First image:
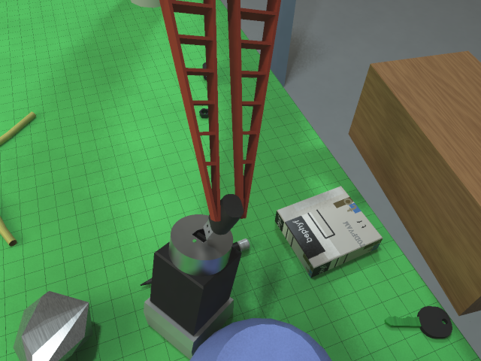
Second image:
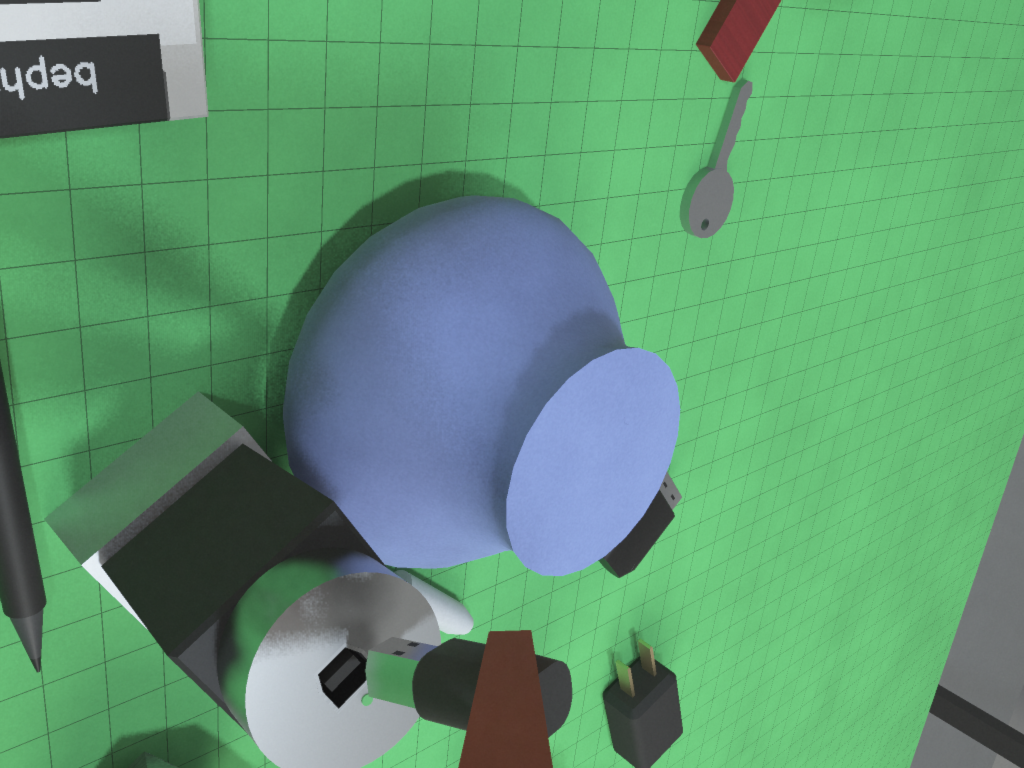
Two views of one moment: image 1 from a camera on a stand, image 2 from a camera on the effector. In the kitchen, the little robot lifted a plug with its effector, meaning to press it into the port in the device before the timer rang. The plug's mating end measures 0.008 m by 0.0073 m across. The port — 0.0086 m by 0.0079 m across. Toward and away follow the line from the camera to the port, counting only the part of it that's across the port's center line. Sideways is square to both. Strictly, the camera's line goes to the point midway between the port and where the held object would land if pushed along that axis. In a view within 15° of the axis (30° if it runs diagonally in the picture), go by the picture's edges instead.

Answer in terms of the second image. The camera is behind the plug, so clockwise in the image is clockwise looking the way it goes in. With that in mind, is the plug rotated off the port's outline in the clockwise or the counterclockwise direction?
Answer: It's rotated off in the clockwise direction.
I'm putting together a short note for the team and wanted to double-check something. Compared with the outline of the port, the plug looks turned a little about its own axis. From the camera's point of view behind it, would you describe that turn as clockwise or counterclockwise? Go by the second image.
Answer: Clockwise
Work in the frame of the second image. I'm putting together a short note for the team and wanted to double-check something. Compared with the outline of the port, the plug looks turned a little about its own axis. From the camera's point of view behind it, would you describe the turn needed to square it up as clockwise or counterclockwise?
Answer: Counterclockwise
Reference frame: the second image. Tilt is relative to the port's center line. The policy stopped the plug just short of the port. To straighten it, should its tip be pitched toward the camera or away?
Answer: Its tip should be pitched away from the camera.
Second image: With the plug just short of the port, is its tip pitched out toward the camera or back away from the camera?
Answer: Out toward the camera
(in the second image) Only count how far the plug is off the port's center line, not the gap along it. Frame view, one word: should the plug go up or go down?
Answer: down
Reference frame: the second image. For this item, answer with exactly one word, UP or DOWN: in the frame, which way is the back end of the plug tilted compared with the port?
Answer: UP
